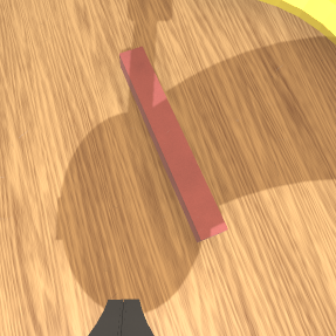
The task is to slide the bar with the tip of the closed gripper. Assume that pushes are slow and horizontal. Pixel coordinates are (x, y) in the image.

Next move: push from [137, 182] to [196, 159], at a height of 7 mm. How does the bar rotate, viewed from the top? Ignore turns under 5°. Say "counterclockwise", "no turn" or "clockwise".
counterclockwise
